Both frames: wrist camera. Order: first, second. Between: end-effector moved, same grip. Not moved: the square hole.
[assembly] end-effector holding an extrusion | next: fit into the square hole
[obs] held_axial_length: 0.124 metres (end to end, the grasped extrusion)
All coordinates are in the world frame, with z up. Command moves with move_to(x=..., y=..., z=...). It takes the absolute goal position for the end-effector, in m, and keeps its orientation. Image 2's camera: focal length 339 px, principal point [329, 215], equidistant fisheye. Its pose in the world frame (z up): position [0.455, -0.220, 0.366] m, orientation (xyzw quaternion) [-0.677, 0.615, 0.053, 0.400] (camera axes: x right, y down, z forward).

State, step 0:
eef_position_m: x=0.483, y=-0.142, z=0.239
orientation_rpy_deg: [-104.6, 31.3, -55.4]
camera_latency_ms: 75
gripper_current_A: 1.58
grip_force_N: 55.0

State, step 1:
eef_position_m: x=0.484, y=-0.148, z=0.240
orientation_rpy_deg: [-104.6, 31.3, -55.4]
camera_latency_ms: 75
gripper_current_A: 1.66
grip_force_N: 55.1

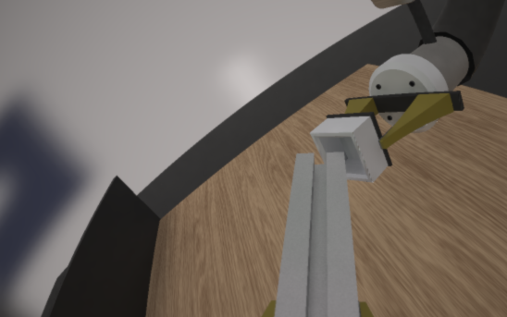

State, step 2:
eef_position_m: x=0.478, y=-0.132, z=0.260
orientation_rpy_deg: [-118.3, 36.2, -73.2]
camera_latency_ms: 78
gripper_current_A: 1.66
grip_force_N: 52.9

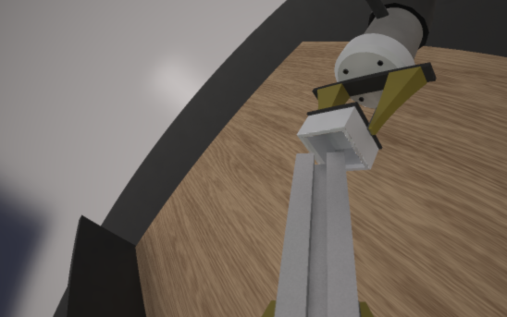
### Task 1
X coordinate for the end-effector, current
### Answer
0.478
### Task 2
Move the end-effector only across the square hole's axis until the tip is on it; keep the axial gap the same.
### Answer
move_to(x=0.478, y=-0.130, z=0.257)
